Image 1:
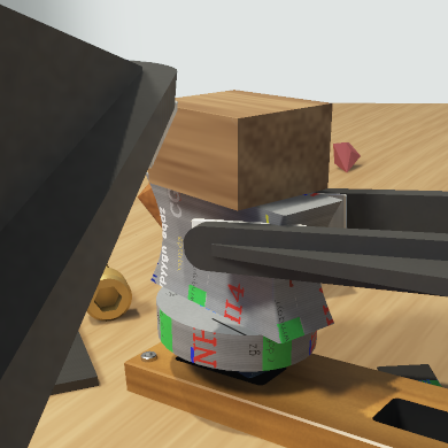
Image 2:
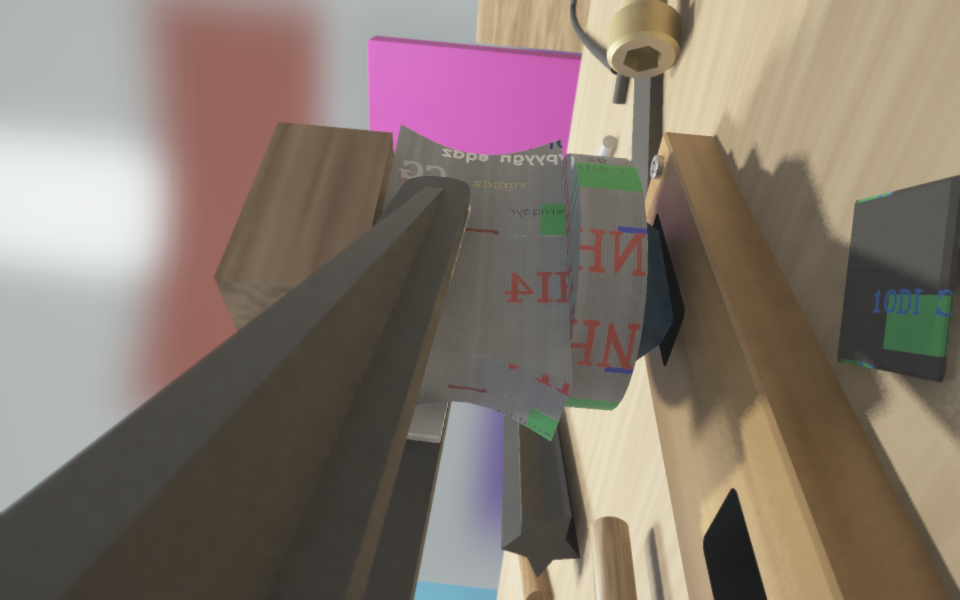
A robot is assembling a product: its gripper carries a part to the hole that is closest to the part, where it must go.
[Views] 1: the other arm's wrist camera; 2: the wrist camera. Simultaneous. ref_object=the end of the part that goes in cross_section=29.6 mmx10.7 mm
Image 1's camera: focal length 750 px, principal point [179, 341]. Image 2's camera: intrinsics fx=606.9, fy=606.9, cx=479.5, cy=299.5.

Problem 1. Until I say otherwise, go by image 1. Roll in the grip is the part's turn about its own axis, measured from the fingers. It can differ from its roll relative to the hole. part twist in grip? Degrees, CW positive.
+25°

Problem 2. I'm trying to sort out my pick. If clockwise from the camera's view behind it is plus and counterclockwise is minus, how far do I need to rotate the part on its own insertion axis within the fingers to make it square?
-25°

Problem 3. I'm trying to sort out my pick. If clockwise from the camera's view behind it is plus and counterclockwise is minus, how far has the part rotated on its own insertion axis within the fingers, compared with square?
25°

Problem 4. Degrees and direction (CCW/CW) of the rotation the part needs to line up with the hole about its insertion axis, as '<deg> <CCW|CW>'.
14 CCW

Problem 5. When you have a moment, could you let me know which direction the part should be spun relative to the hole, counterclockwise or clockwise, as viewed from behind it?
Counterclockwise

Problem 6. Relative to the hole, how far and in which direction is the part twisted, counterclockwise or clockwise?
It's twisted 14° clockwise.

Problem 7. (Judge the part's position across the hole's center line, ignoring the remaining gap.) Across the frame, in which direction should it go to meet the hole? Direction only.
left

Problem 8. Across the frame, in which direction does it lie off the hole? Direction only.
right

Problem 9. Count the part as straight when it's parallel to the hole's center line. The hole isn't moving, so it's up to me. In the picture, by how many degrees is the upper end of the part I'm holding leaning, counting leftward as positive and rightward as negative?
-3°
